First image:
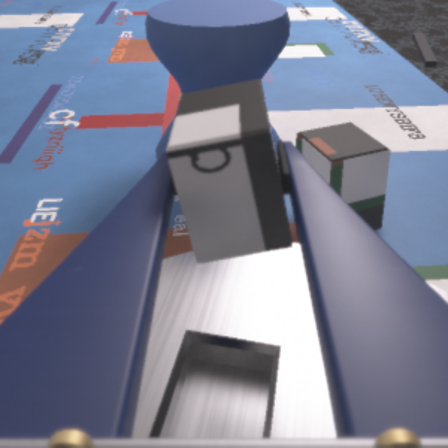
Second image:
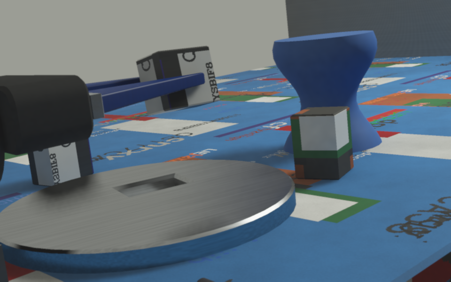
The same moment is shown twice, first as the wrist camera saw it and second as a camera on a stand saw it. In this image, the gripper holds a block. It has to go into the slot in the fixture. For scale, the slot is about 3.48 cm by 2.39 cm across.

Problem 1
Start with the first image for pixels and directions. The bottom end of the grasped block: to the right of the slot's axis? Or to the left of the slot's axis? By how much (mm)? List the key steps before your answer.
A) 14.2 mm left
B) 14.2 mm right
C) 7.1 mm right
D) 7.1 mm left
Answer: Leading end at (243, 216), slot at (218, 399)
Gap along the axis ≈ 38.8 mm
Pushed straight in, it lands at (243, 328)
Its miss has a component of 26.1 px right
Scale that way ≈ 3.7 px/mm
Offset = 26.1 / 3.7 = 7.1 mm
Answer: C
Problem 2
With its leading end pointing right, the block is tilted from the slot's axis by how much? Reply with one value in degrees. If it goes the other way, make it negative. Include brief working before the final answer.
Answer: Leading end at (243, 216)
30 mm back along its center line: (219, 113)
If it were straight, that would be at (243, 112)
The difference has a component of 24.1 px left
At about 4.1 px/mm, that's 24.1 / 4.1 = 5.9 mm
Its back end leans asin(5.9 / 30) = 11° that way, so its leading end points right
Answer: 11
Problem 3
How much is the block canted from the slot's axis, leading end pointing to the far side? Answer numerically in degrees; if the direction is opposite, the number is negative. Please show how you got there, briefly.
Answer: If it were straight, the block would be seen about 54° from end-on
It's seen about 56° from end-on
Its back end leans 56 - 54 = 2° to the far side, so its leading end points to the near side
Answer: -2
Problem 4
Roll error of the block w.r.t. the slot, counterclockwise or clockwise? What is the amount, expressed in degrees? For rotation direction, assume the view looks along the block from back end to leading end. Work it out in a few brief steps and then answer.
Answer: Across its leading end, its midline runs from (204, 223) to (283, 209)
Matched to the slot, that would run from (205, 218) to (283, 214)
So it's rolled about 11° counterclockwise
Answer: 11° counterclockwise
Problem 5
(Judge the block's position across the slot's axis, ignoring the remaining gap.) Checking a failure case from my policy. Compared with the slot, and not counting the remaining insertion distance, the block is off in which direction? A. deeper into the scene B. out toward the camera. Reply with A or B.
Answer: A
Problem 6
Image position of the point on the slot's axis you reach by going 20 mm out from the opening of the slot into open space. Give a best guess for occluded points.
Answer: (216, 339)
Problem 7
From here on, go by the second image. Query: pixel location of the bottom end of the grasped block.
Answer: (184, 108)
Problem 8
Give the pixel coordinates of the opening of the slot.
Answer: (153, 184)
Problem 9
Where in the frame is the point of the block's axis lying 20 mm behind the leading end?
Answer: (176, 72)
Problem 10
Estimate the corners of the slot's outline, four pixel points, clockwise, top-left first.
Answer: (116, 187), (173, 174), (191, 181), (131, 195)
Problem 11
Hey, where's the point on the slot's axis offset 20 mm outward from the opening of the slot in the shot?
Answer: (148, 149)
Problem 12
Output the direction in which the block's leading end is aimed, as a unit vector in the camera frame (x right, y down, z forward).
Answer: [0.21, 0.98, 0.02]
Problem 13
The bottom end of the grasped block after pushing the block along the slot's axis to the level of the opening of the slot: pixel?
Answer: (192, 176)
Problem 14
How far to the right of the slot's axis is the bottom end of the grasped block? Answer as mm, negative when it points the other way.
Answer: 22.1
